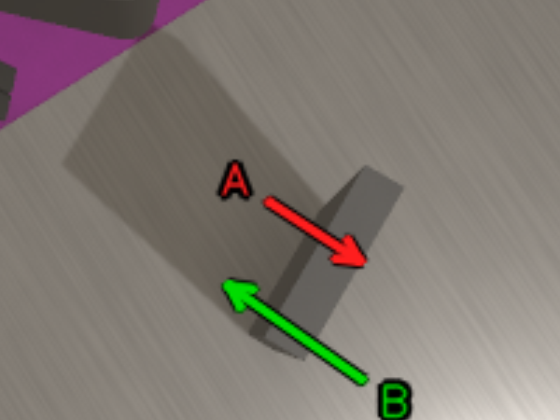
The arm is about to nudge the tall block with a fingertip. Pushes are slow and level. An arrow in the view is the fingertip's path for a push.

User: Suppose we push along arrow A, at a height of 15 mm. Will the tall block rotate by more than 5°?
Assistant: Yes
